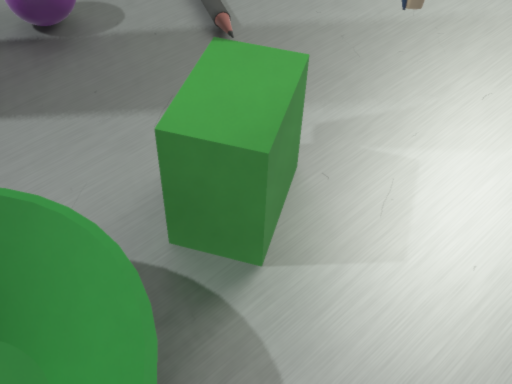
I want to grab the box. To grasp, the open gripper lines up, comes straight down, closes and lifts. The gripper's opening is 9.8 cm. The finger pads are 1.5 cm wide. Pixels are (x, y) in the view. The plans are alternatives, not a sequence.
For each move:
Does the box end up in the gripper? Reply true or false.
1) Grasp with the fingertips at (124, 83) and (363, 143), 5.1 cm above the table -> true
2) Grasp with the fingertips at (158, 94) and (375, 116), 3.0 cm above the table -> true
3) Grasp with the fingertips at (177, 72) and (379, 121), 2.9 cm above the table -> false
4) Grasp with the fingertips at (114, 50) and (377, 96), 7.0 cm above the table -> false
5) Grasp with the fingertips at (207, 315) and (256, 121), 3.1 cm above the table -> false
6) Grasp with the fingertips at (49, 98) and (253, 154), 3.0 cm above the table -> false
